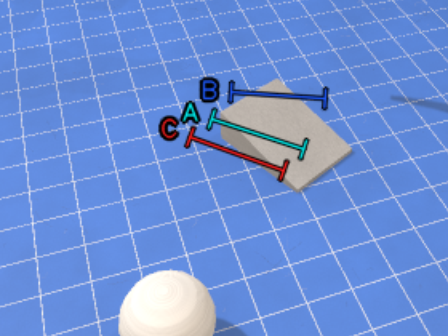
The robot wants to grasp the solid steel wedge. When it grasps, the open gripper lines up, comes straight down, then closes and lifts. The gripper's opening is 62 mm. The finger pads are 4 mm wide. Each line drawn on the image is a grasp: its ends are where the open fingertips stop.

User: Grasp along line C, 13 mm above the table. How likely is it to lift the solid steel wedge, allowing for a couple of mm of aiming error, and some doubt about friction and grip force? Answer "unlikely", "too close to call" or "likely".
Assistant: unlikely
